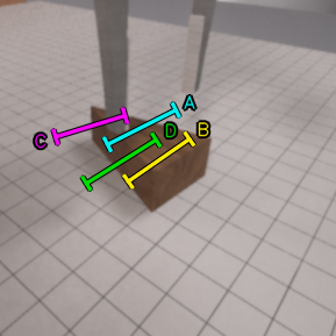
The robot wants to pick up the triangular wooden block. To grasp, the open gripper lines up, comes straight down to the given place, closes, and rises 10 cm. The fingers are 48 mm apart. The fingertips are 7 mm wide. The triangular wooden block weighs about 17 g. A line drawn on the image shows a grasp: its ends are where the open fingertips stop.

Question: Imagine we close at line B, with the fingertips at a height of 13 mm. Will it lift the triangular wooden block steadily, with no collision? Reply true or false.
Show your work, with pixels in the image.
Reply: Open fingertips: [128, 181] and [189, 139]
Way in: clear.
The fingers overlap it by 9 mm from their tips.
Width at the pads: 33 mm
Once gripped, the pads press on it about 15° from head-on.
Weight: about 17 g
Center of mass: [147, 154], 9 mm horizontally from the middle of where it's gripped
The pads can hold that.
Answer: true
